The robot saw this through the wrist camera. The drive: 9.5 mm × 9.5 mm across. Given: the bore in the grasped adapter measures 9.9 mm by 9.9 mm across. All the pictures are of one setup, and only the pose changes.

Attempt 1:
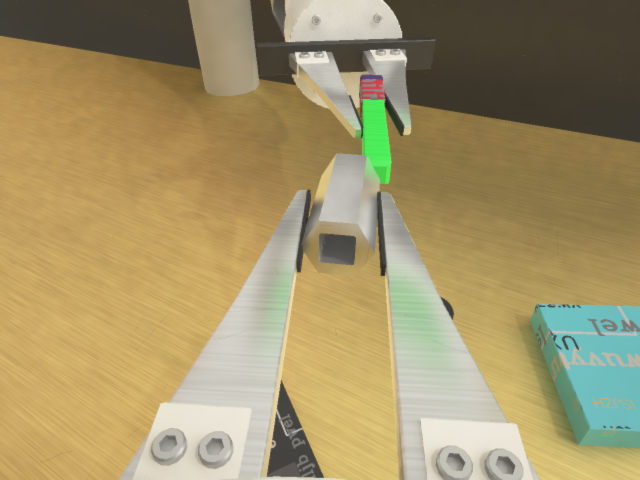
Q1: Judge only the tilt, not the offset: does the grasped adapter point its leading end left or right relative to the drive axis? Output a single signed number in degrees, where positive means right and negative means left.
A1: 4

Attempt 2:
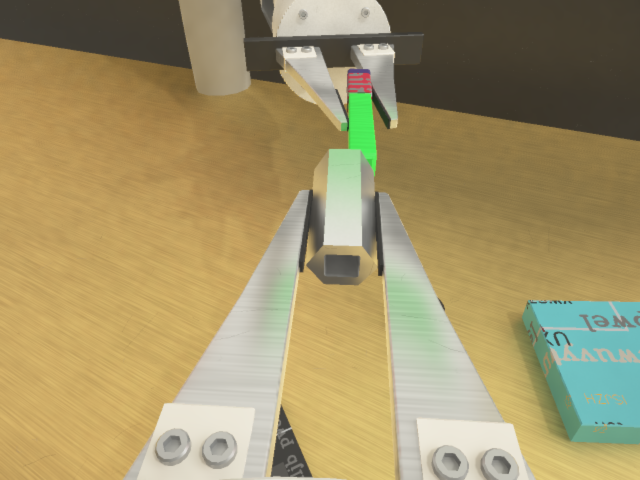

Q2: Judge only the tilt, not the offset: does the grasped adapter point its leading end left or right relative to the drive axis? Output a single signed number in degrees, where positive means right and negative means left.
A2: 0

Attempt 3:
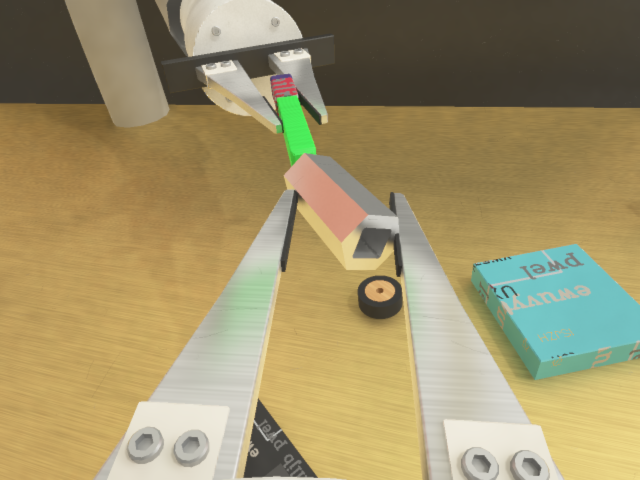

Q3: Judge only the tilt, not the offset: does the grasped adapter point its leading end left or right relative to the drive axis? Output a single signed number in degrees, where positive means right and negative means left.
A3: -15

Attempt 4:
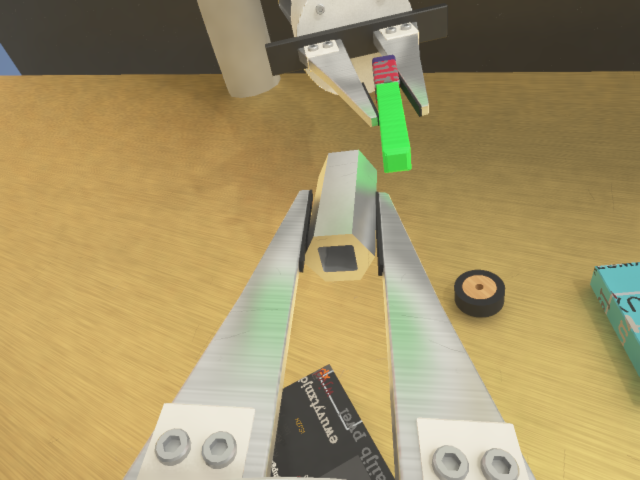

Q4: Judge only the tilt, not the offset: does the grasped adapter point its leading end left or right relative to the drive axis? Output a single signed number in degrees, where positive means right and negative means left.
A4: 3

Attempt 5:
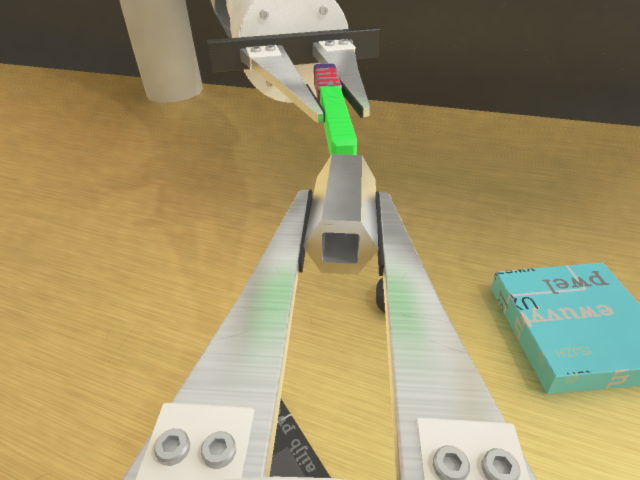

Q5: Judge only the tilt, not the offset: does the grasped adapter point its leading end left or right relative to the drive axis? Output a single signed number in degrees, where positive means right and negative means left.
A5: 8
